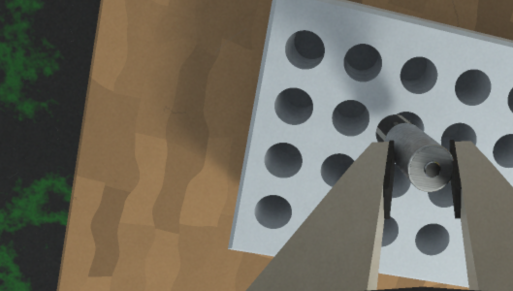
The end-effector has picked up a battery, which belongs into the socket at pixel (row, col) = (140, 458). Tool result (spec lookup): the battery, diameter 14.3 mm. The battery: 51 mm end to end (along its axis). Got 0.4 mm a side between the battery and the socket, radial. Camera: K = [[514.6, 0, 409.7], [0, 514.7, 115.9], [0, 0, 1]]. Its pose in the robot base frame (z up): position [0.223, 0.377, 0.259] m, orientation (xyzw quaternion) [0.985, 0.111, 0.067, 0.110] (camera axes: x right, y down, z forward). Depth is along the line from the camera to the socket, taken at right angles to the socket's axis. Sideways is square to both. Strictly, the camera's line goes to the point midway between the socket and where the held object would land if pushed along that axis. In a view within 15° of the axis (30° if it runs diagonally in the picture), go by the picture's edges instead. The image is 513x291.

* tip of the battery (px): [394, 132]
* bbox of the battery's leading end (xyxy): [375, 114, 412, 150]
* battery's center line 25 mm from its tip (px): [410, 148]
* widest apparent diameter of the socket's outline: 36 px
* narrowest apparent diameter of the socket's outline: 34 px
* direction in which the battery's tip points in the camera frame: [-0.25, -0.18, 0.95]
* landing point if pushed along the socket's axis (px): [391, 125]

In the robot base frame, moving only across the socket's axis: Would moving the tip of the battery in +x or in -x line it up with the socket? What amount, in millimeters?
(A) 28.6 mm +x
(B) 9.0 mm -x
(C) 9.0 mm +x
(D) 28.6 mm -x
A

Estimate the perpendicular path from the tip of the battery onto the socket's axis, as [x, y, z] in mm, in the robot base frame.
[28.6, -0.6, 0.0]

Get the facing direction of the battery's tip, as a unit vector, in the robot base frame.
[-0.13, -0.08, -0.99]

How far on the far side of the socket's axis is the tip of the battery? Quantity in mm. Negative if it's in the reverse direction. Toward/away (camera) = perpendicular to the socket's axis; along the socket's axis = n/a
-19.0

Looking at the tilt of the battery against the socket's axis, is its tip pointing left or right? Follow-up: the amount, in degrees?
9° left
